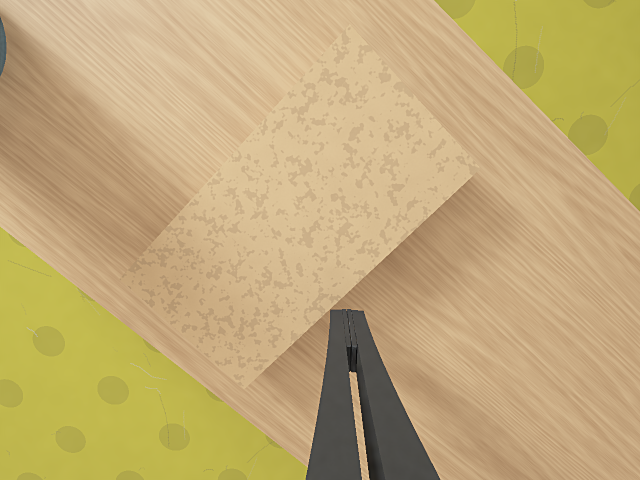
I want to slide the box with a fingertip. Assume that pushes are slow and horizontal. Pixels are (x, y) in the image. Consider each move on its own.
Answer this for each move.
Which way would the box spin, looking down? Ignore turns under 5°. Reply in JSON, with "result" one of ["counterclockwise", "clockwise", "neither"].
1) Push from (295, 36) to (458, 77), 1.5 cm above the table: {"result": "clockwise"}
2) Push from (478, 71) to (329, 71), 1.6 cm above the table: {"result": "counterclockwise"}
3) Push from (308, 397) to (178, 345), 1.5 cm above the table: {"result": "clockwise"}
